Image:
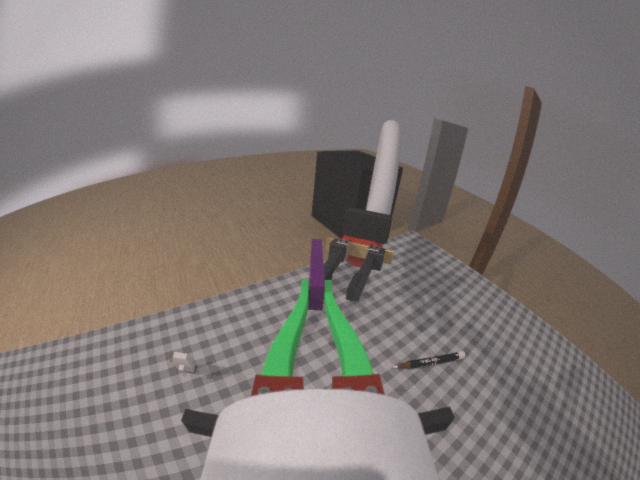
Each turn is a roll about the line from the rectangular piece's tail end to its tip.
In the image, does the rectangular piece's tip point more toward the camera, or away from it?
away
